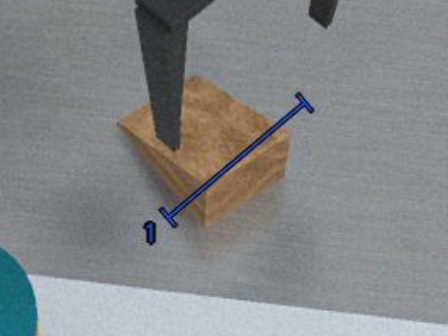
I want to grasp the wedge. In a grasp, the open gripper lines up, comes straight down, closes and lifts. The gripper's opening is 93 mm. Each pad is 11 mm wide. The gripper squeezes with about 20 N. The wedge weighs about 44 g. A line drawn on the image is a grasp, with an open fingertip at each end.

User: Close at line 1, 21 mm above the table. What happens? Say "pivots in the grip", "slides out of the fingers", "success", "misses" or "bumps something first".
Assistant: success
